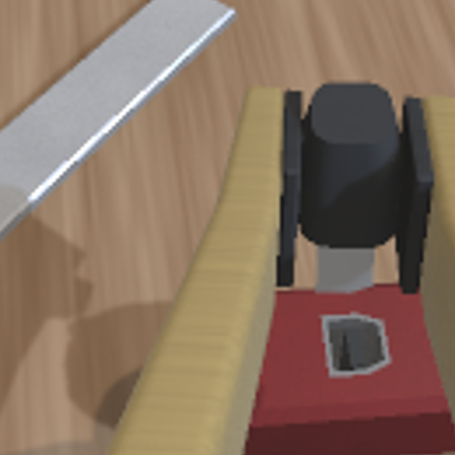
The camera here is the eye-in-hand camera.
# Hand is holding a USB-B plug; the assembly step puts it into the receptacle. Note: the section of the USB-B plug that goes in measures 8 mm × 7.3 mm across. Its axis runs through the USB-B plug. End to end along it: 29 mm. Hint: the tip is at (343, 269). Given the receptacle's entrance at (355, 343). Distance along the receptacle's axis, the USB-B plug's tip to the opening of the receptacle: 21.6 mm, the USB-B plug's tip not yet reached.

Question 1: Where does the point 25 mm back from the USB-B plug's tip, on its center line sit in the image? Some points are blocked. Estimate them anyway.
(350, 136)

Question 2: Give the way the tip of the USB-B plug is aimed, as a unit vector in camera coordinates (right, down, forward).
[0.00, 0.76, 0.65]

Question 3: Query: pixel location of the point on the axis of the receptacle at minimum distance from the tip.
(370, 262)

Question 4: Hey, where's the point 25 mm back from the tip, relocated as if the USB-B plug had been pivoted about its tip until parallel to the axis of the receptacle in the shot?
(361, 151)

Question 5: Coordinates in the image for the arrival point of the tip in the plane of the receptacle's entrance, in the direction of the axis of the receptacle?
(331, 350)

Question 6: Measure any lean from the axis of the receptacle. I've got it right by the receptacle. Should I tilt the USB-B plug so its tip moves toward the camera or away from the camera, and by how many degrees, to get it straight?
Tip away from the camera, 5°

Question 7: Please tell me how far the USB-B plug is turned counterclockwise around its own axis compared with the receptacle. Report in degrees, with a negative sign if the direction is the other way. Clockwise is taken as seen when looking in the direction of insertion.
-8

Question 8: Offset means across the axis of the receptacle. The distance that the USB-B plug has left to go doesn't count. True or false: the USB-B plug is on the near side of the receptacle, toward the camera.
True
